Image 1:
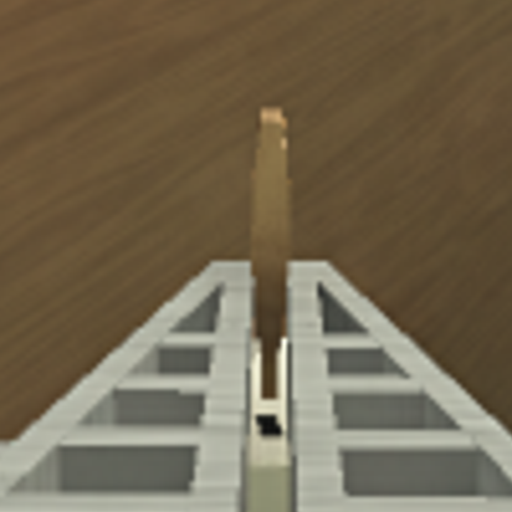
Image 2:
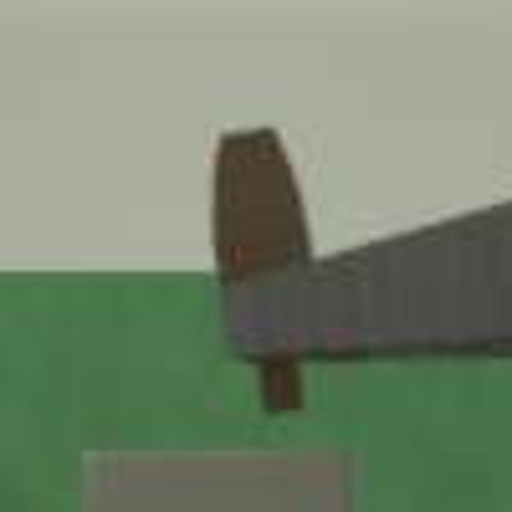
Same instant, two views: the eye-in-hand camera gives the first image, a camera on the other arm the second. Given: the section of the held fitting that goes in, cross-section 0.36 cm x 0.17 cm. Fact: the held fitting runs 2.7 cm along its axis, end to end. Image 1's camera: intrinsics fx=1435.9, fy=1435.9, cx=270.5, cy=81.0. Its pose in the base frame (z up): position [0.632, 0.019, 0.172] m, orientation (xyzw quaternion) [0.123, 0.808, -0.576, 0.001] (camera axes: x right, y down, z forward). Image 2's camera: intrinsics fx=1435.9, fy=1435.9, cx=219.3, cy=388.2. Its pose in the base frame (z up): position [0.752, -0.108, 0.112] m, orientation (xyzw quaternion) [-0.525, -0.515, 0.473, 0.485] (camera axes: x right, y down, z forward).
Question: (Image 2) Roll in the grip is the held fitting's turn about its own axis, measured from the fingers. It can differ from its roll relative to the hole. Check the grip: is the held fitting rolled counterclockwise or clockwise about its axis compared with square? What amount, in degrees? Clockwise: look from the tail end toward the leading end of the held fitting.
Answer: Unclear from this view: probably between 26° clockwise and 6° counterclockwise. I'd look again from closer, or from another side.
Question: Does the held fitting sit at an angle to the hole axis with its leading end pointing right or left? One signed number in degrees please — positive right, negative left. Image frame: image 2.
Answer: +7
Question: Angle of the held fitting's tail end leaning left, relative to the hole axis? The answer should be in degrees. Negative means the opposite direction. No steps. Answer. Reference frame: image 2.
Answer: +7
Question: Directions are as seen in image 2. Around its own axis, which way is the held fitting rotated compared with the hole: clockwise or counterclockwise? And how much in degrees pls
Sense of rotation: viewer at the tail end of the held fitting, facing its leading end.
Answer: Unclear from this view: somewhere between 37° clockwise and 4° clockwise. I'd look again from closer, or from another side.
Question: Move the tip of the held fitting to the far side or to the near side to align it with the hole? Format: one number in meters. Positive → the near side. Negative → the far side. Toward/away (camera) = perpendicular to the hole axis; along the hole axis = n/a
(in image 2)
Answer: -0.0001
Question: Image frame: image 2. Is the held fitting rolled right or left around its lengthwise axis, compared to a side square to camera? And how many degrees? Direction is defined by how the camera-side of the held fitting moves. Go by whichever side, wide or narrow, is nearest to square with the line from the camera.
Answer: Can't tell exactly from this view: somewhere between 38° left and 24° right. A closer look or another angle would help.
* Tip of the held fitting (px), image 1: (269, 391)
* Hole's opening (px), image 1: (269, 426)
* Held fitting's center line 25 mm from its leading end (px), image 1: (271, 135)
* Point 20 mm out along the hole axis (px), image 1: (274, 235)
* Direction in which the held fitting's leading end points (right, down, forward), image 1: [-0.01, 0.98, 0.19]
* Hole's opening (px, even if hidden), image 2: (284, 453)
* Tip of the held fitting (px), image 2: (284, 412)
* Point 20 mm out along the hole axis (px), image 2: (283, 242)
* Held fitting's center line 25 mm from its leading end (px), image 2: (250, 151)
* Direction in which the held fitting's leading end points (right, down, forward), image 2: [0.12, 0.99, -0.10]
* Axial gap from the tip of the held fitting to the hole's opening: 0.0039 m
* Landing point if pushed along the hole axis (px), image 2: (284, 453)
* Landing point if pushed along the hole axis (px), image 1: (268, 426)
